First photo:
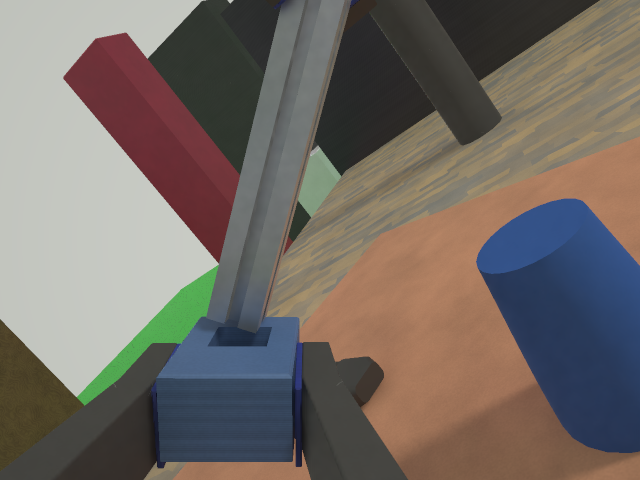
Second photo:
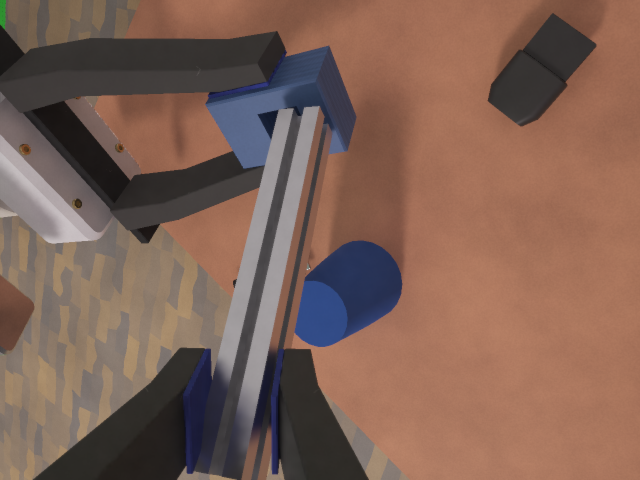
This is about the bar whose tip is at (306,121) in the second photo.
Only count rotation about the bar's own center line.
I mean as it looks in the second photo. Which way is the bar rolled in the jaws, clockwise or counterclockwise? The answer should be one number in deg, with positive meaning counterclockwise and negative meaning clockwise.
+19

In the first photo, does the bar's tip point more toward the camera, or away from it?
Away
